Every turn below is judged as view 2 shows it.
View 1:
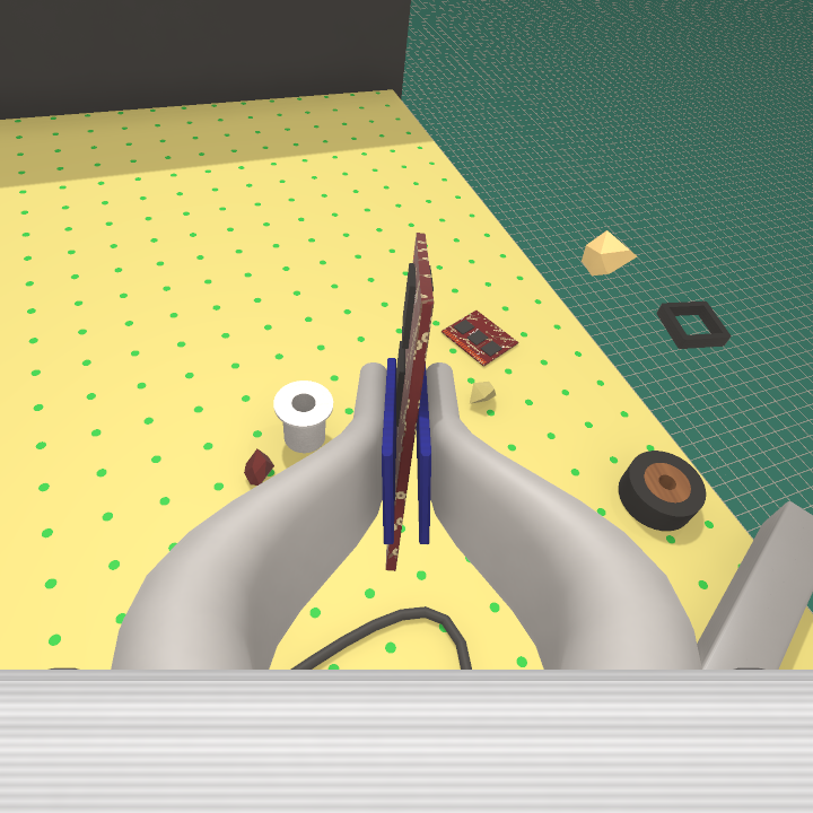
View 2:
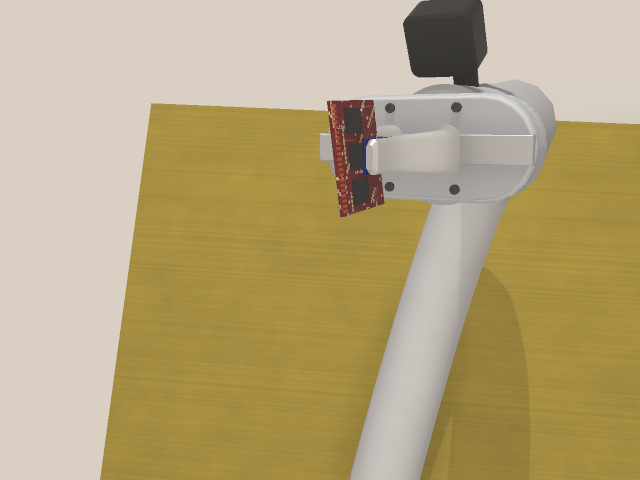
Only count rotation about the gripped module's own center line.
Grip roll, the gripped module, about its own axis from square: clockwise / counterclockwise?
counterclockwise
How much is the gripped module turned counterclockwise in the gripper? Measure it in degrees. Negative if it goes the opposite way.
7
